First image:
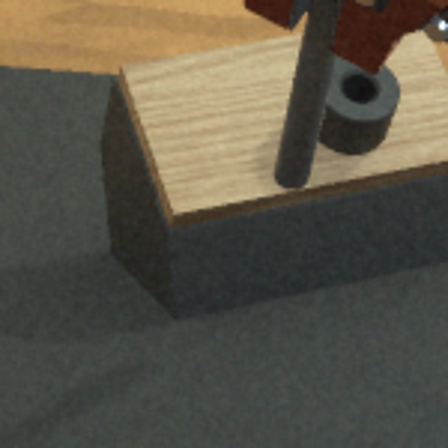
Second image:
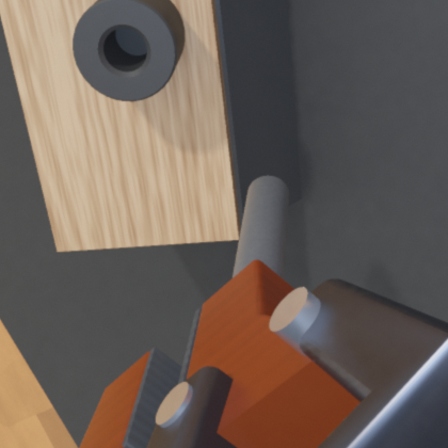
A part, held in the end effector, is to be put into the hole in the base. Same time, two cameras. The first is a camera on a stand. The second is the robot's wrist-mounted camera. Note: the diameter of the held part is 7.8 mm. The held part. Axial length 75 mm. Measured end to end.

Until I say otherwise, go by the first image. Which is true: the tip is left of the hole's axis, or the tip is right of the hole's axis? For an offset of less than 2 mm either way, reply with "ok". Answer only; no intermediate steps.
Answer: left

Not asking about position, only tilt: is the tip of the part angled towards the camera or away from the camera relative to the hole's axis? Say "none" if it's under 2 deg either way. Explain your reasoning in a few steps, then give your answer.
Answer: If it were straight, the part would be seen about 35° from end-on
It's seen about 36° from end-on
Its tail end leans 36 - 35 = 1° away from the camera, so its tip points towards the camera
Final answer: none

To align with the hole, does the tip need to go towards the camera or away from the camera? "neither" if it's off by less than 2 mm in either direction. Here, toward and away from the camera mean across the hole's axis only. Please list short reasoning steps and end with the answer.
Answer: The first image: tip at (291, 175), hole at (359, 86)
The second image: tip at (268, 194), hole at (124, 51)
Let g be the gap along the axis, d the offset away from the first image's camera, and s the offset to the right in the first image
s ≈ -8.1 mm
In the first image it looks -22.5 mm out along the axis: 0.61 g + 0.79 d + 0.01 s = -22.5
In the second image it looks 35.8 mm across the axis (right is positive): -0.99 d - 0.15 s = 35.8
Solving: g = 8.5 mm, d = -34.9 mm
Final answer: away

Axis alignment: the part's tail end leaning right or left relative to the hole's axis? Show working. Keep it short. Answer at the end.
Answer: Tip at (291, 175)
50 mm back along its center line: (324, 27)
If it were straight, that would be at (336, 33)
The difference has a component of 13.4 px left
At about 5.13 px/mm, that's 13.4 / 5.13 = 2.6 mm
Its tail end leans asin(2.6 / 50) = 3° that way, so its tip points right
Final answer: left

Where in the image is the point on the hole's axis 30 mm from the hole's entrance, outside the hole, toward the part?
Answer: (387, 5)

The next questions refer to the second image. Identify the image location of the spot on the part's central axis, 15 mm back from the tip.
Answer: (263, 234)

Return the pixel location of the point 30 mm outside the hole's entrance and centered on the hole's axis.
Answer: (87, 103)

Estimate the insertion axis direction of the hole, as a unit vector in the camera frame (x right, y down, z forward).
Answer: [0.03, -0.47, 0.88]

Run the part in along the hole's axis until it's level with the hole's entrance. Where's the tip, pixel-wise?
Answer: (269, 176)

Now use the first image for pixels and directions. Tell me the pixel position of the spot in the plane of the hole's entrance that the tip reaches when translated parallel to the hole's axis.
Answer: (284, 196)

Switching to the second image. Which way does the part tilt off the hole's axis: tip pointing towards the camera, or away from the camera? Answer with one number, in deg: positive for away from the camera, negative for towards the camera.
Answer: -3

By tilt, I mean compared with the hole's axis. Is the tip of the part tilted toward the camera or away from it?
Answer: toward

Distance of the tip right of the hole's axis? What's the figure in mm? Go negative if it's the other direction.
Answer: 32.5

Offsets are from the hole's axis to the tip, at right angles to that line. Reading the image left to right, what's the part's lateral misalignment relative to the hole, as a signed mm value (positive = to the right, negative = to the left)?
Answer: +32.5 mm
